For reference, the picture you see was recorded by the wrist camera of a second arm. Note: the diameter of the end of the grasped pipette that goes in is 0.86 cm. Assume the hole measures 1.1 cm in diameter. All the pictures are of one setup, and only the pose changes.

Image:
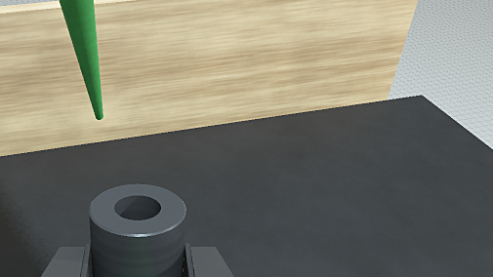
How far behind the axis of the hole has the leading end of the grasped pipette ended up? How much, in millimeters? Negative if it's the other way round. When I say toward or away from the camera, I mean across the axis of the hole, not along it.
+3
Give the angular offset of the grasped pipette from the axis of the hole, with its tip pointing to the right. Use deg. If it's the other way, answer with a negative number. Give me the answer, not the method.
+6
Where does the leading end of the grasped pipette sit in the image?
[99, 117]
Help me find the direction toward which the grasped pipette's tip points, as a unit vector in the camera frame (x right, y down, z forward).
[0.09, 0.59, 0.80]

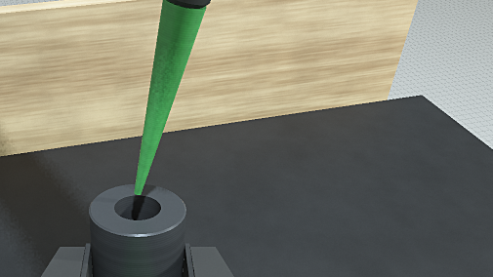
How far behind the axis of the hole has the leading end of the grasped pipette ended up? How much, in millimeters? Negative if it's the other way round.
+2
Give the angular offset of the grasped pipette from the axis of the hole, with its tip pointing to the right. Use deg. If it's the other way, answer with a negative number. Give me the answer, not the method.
-12
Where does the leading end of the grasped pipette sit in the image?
[137, 193]
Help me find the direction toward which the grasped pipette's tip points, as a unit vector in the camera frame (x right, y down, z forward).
[-0.21, 0.80, 0.57]

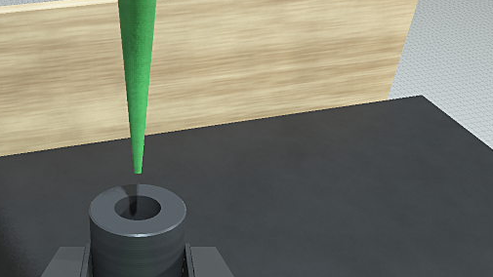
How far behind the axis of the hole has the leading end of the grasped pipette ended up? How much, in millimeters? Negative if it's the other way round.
0
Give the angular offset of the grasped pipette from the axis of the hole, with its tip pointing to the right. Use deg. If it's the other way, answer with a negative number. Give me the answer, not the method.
0
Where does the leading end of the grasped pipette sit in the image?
[137, 171]
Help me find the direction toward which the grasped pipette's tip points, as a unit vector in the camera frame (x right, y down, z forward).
[0.00, 0.83, 0.55]

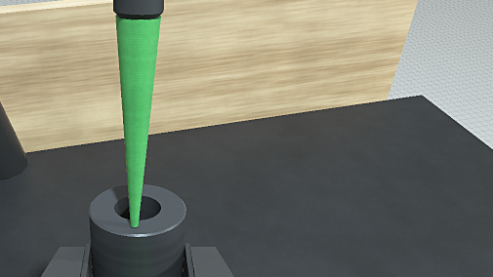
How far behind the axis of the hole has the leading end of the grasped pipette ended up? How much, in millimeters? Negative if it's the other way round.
-8
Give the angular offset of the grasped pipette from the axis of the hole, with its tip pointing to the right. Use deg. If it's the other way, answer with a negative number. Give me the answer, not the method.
-1
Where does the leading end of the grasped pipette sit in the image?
[134, 225]
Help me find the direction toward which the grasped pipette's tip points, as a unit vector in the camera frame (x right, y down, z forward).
[-0.02, 0.88, 0.47]

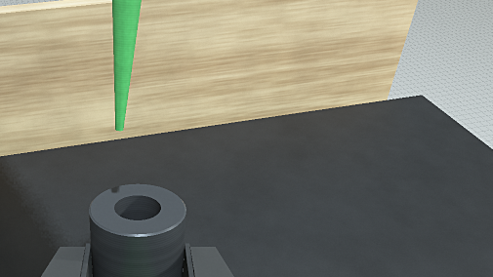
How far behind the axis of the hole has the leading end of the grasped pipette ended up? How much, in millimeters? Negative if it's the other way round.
0
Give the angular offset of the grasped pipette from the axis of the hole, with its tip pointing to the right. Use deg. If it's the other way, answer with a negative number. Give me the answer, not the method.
-4
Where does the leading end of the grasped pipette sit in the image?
[119, 129]
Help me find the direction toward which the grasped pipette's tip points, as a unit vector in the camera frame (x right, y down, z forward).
[-0.07, 0.90, 0.44]

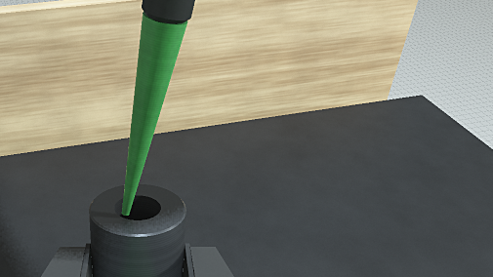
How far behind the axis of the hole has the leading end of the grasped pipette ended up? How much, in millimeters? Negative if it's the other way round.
-4
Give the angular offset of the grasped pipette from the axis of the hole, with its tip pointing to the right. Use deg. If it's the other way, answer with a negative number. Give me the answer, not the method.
-10
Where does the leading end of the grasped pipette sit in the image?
[125, 213]
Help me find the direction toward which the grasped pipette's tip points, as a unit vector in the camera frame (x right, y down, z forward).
[-0.18, 0.81, 0.56]
